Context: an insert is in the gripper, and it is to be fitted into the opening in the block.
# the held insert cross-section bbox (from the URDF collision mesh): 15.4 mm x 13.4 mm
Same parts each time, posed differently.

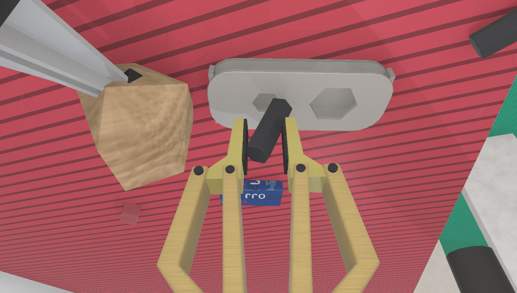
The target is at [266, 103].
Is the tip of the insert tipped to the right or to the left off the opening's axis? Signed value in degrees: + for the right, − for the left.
21.5
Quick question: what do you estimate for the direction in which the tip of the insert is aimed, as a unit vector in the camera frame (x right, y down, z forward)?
[0.38, -0.72, 0.58]

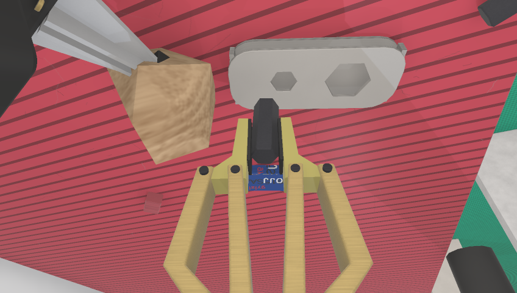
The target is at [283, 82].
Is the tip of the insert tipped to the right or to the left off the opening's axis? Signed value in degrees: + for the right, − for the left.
1.9
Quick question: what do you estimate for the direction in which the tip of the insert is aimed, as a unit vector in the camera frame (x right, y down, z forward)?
[0.05, -0.76, 0.65]

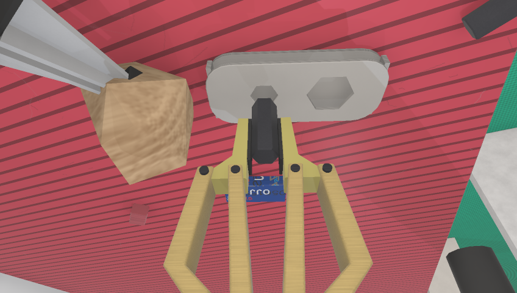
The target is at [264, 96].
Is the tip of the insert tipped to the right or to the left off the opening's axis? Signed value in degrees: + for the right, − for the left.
0.0
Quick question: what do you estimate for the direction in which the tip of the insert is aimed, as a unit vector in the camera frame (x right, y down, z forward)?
[0.00, -0.76, 0.65]

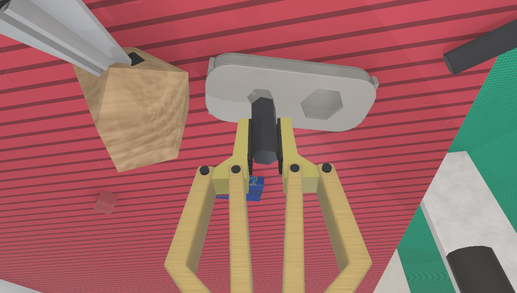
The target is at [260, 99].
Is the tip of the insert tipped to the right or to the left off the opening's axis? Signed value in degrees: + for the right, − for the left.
-0.8
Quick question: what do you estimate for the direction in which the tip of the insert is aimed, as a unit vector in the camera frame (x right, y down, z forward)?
[-0.02, -0.78, 0.63]

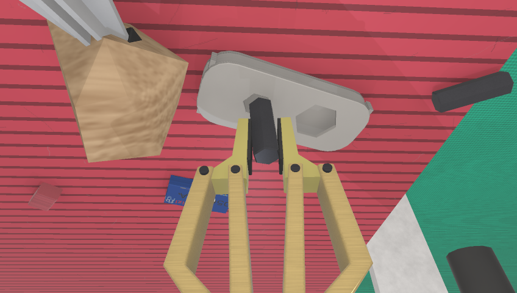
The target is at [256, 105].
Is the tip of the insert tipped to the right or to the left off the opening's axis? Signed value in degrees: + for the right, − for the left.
-3.5
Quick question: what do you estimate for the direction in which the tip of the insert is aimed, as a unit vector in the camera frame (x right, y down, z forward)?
[-0.07, -0.76, 0.65]

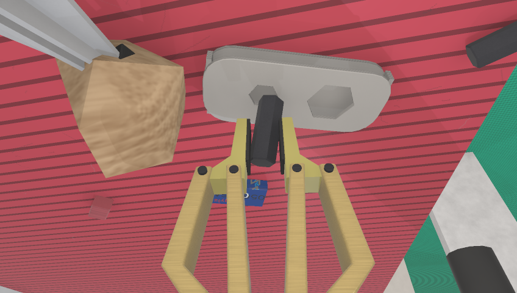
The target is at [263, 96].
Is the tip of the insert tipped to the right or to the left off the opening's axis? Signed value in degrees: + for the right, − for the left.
9.4
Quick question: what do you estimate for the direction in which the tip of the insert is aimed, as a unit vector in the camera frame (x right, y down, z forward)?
[0.15, -0.91, 0.38]

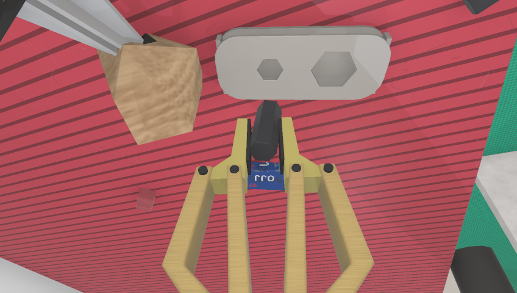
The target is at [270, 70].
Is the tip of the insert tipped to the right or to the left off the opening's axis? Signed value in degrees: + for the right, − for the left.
4.2
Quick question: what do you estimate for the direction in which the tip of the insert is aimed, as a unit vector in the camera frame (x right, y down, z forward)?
[0.13, -0.66, 0.74]

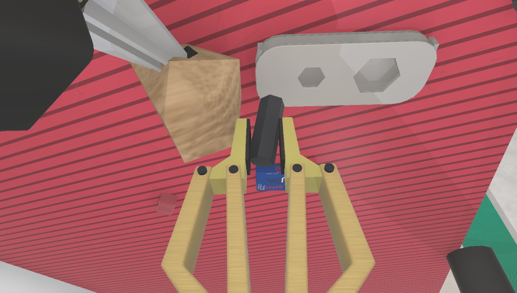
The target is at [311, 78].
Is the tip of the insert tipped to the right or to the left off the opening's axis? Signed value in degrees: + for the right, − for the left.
12.9
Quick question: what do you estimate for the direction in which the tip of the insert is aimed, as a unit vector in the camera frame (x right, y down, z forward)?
[0.18, -0.89, 0.42]
